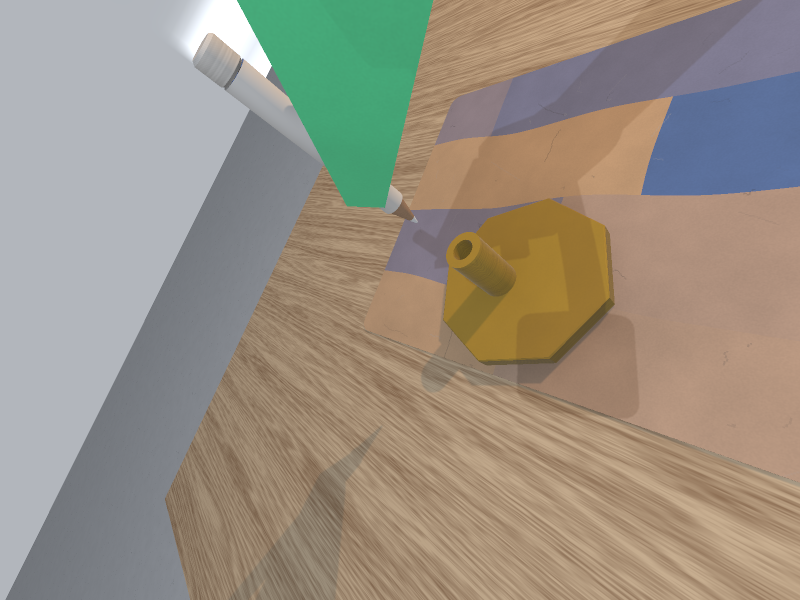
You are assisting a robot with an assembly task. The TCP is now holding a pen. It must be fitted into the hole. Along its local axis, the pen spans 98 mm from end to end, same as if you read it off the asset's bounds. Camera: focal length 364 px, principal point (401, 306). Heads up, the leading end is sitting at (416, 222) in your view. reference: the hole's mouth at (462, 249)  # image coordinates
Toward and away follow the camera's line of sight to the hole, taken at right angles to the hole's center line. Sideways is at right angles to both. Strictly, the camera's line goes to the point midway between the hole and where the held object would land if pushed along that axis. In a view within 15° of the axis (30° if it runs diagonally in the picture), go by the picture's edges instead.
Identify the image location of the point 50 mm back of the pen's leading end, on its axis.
(333, 154)

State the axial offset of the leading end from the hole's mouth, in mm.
29.6 mm

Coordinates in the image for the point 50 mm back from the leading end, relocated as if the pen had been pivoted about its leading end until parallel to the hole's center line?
(332, 154)

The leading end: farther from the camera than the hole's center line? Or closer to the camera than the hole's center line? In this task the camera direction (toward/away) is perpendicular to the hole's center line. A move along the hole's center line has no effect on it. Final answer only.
Farther

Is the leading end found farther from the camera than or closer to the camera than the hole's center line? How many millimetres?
Farther, 5.0 mm

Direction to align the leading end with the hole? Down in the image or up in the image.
Up

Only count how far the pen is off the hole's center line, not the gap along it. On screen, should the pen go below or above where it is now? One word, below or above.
above

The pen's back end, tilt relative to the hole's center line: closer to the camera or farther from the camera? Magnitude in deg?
Closer, 1°
